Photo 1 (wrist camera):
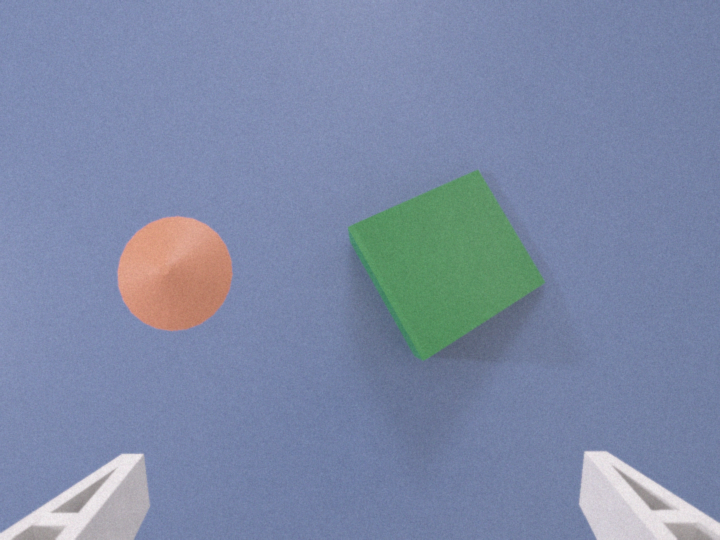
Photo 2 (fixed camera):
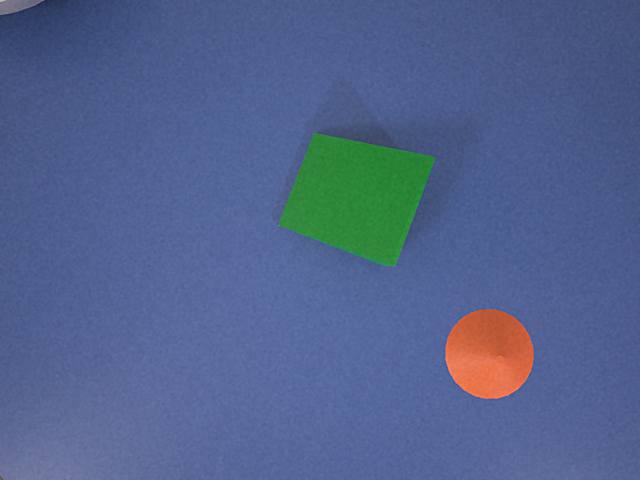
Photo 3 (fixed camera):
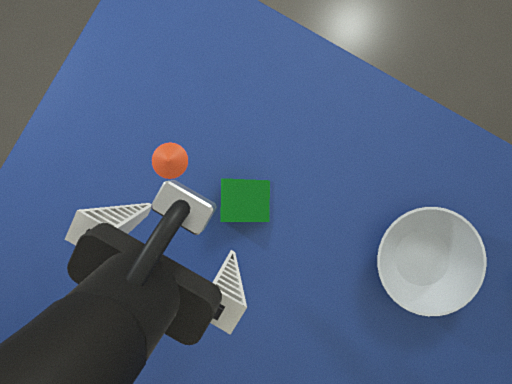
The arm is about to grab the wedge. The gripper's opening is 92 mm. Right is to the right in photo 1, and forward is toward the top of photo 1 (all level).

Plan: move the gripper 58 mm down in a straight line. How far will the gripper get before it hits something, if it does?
All the way
